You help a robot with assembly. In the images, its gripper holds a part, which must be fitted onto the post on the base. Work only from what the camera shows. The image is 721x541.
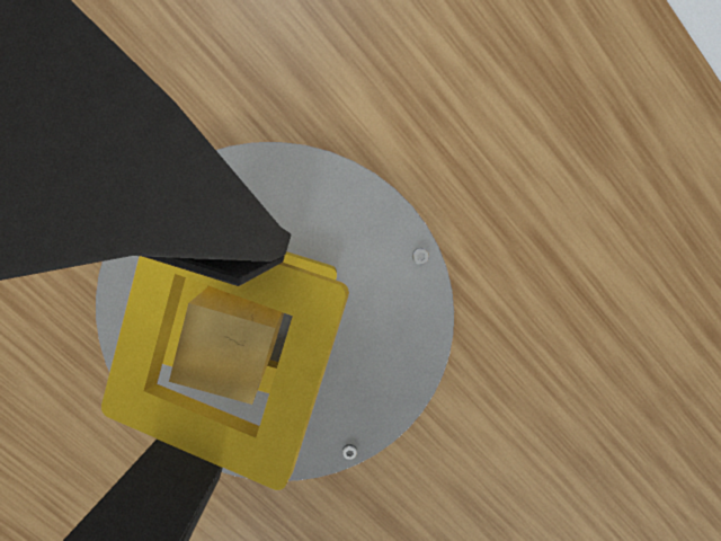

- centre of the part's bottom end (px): (225, 349)
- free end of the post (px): (221, 355)
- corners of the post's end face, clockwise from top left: (188, 302), (275, 328), (252, 404), (168, 381)
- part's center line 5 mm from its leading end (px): (216, 354)
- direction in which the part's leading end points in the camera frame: [0.18, -0.05, 0.98]
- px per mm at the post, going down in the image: 3.2
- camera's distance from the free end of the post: 12.5 cm
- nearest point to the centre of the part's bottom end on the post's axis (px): (212, 368)
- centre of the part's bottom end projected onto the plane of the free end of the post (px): (233, 336)
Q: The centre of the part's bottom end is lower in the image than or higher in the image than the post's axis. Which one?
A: higher
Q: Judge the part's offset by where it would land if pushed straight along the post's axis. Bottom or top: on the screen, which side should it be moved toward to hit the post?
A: bottom
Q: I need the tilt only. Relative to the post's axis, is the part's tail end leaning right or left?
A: left
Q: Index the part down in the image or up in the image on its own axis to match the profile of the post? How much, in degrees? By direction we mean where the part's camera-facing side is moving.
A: down, 1 degree
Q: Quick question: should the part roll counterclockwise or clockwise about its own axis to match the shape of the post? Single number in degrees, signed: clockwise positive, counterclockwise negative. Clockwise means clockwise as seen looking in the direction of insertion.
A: 1
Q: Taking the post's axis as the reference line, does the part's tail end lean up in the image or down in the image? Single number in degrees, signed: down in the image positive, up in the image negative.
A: -8
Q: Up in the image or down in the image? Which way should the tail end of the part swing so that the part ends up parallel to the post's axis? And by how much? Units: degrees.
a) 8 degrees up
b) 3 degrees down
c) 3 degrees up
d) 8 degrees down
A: d
